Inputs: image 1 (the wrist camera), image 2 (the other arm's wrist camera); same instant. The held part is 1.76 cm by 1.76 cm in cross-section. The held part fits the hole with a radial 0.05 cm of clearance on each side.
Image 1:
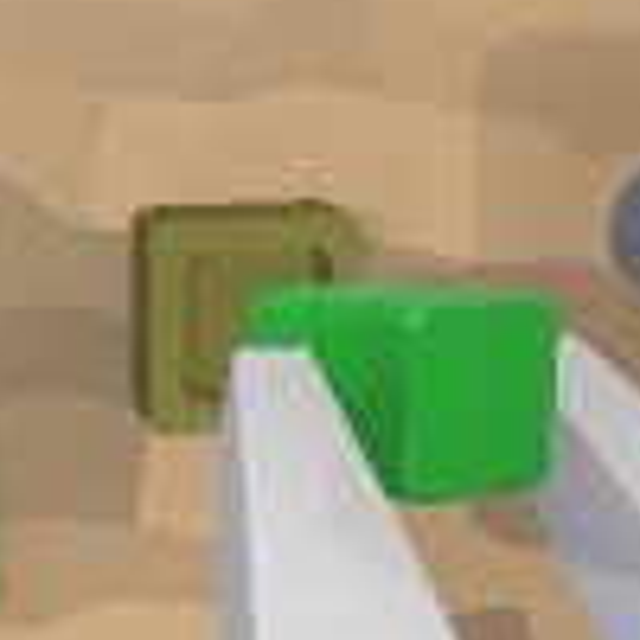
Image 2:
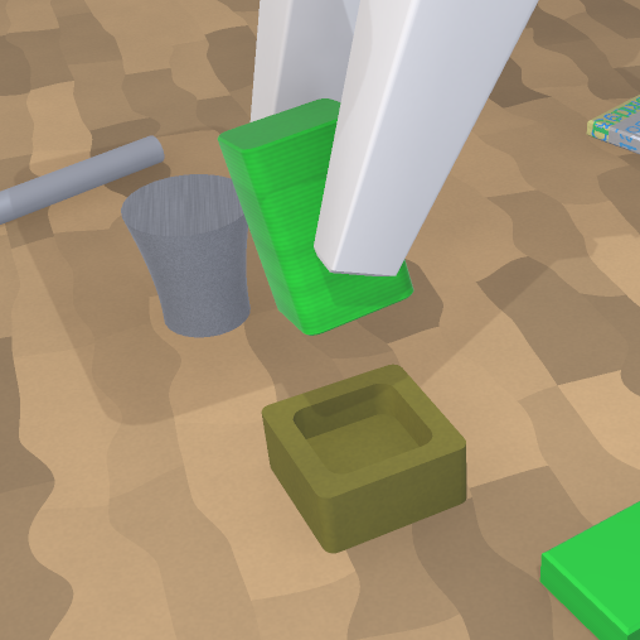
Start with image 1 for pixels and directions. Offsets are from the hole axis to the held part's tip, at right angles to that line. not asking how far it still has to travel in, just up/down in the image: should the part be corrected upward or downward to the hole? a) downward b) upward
a

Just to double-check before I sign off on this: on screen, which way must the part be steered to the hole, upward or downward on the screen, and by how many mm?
Downward, 1 mm

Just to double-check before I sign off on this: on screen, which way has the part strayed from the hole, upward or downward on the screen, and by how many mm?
Upward, 1 mm

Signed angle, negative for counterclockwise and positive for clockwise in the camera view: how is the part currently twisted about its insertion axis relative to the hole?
2.7°

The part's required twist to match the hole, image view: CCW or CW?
CCW

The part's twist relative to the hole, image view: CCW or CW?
CW

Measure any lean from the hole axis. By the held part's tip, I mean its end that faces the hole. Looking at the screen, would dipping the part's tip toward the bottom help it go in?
No

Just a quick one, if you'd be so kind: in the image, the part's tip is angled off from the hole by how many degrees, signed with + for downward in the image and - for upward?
+6.9°

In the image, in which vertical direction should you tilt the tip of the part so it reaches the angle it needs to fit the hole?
Up

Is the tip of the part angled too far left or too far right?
Too far left

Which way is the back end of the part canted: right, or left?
It's canted right.

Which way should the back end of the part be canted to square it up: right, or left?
It should be canted left.
